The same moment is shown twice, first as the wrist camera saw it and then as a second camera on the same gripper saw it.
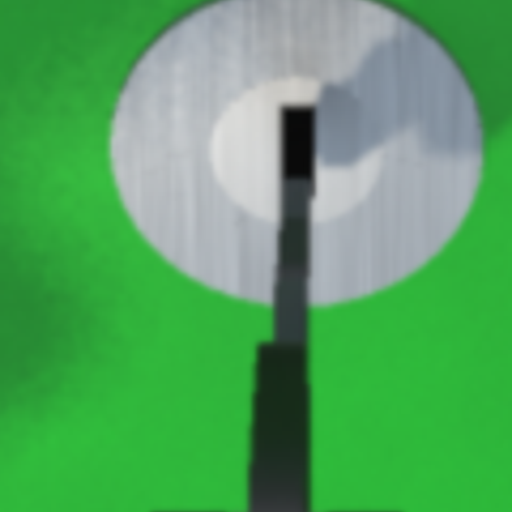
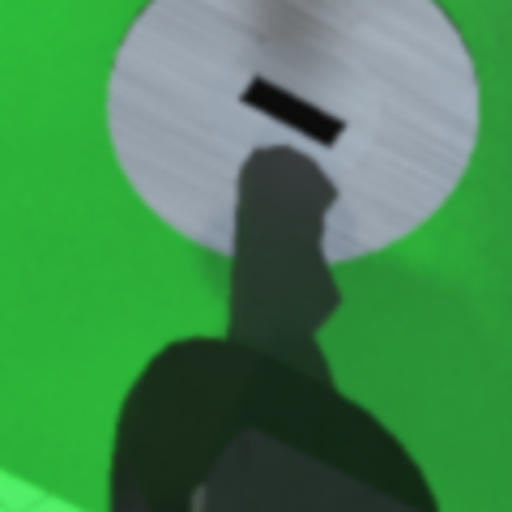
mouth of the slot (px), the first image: [297, 151]
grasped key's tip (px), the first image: [296, 198]
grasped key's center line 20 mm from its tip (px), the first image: [289, 358]
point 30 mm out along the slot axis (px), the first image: [288, 387]
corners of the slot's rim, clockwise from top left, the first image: [278, 104], [314, 104], [315, 197], [279, 197]
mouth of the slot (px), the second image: [293, 111]
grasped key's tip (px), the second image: [292, 161]
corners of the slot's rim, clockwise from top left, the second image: [256, 73], [348, 123], [330, 149], [237, 99]
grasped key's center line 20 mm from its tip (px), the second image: [287, 320]
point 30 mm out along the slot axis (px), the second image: [284, 347]
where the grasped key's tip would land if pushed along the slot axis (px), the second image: [294, 113]
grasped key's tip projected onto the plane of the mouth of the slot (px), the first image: [298, 150]

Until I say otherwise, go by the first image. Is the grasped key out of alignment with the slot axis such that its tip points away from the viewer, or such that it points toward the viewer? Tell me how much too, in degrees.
0°

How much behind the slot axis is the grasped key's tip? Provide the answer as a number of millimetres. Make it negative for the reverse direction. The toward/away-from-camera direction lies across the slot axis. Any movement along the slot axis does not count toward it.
-0.1
